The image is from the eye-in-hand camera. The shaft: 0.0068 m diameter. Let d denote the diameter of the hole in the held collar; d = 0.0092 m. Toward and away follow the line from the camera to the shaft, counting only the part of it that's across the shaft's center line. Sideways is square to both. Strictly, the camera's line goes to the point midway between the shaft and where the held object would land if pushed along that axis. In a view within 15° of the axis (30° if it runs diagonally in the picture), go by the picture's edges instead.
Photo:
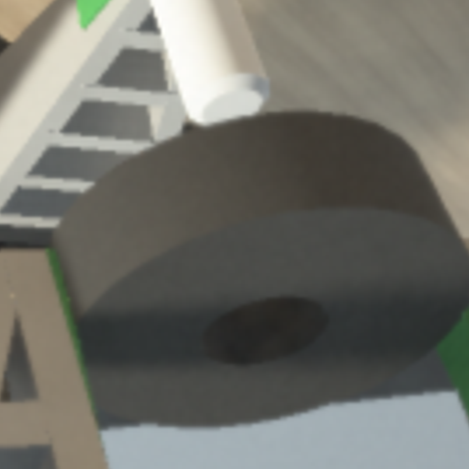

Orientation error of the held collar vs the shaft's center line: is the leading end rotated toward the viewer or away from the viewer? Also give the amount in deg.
Away, 6°
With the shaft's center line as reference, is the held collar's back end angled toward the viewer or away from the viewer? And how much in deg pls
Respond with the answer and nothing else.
Toward, 6°
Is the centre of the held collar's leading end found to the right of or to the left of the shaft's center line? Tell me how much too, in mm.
Left, 3.3 mm
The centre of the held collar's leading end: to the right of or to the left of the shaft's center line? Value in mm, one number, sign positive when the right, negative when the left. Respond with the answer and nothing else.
-3.3
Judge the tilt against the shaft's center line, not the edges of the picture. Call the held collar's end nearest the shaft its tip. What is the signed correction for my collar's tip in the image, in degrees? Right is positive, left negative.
2°
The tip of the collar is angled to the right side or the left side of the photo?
It is angled to the left side.
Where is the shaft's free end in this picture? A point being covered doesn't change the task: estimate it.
(231,108)
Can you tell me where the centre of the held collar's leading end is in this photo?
(229,236)
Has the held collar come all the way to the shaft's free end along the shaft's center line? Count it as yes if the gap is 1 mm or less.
No
